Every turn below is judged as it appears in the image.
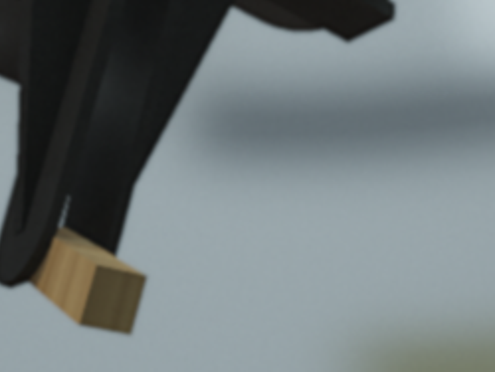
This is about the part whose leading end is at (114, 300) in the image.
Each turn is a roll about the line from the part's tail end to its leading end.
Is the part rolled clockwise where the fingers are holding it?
no
